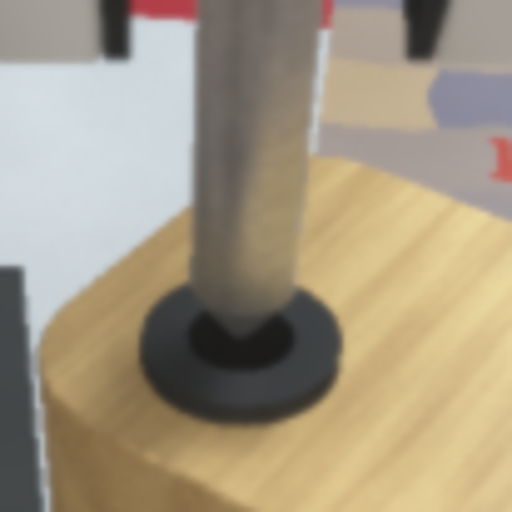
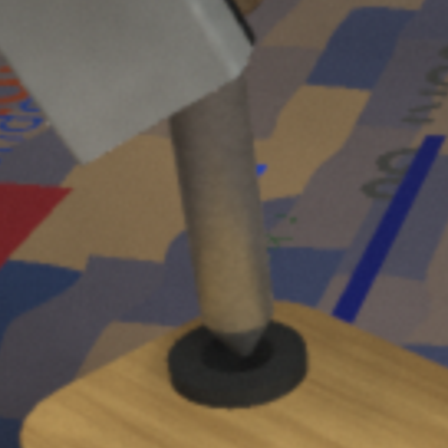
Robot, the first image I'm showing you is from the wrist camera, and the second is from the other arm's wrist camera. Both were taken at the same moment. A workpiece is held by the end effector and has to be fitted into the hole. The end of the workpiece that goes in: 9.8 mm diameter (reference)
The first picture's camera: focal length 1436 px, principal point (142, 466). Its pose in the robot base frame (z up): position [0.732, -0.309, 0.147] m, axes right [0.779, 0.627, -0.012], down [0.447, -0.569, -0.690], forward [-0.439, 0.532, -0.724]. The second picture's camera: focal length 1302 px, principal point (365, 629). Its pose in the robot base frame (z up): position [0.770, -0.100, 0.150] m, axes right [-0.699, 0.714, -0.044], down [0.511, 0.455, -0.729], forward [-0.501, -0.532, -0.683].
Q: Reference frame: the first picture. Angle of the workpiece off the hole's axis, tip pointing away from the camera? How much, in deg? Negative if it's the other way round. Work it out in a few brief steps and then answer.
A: If it were straight, the workpiece would be seen about 49° from end-on
It's seen about 48° from end-on
Its top leans 49 - 48 = 1° nearer to the camera, so its tip points further from the camera
So: +1

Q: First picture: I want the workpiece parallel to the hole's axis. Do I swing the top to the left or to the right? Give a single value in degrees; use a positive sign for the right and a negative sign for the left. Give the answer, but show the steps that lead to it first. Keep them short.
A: Tip at (240, 328)
30 mm back along its center line: (256, 47)
If it were straight, that would be at (254, 44)
The difference has a component of 2.3 px to the right
At about 12.65 px/mm, that's 2.3 / 12.65 = 0.2 mm
Its top leans asin(0.2 / 30) = 0° that way
So: 0

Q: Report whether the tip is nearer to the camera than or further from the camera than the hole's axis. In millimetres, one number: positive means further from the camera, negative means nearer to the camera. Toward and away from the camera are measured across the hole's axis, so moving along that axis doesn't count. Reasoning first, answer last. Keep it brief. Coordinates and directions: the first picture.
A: The first picture: tip at (240, 328), hole at (241, 335)
The second picture: tip at (243, 351), hole at (237, 352)
Let g be the gap along the axis, d the offset away from the first picture's camera, and s the offset to the right in the first picture
s ≈ -0.1 mm
In the first picture it looks 0.7 mm out along the axis: 0.75 g + 0.66 d = 0.7
In the second picture it looks 0.8 mm across the axis (right is positive): 0.95 d - 0.31 s = 0.8
Solving: g = 0.2 mm, d = 0.8 mm
So: +0.8
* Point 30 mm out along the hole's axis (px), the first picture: (255, 51)
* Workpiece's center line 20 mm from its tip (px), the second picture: (223, 212)
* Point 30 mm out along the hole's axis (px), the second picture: (209, 134)
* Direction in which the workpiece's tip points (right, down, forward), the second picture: [0.06, 0.73, 0.68]
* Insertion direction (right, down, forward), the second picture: [0.04, 0.73, 0.68]
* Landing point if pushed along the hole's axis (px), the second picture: (243, 352)
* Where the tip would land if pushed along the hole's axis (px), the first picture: (240, 329)

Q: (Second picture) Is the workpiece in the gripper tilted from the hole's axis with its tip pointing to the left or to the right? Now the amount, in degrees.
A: 1° right
